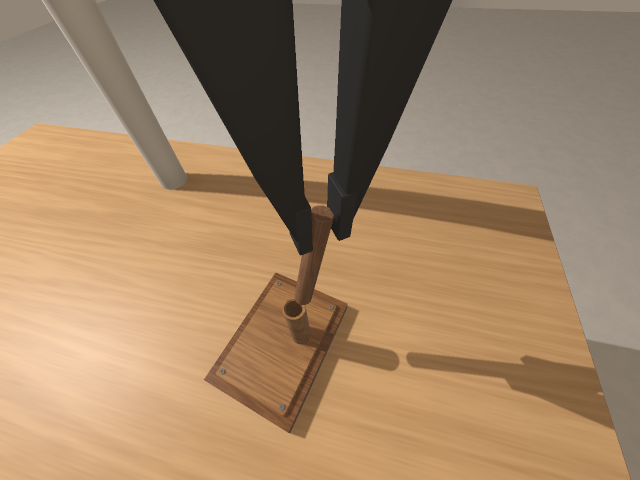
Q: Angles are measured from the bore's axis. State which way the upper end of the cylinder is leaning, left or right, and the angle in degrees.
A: Right, 12 degrees
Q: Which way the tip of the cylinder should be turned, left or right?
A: It should be turned to the right.
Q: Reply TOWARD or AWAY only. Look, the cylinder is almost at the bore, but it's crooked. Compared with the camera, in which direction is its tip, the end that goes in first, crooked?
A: TOWARD
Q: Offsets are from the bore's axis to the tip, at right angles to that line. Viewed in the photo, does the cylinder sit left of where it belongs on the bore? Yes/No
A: No
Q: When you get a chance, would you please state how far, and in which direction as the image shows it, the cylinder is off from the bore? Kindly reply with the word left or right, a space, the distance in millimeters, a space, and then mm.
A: right 9 mm
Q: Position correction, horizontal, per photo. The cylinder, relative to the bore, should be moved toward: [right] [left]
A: Left
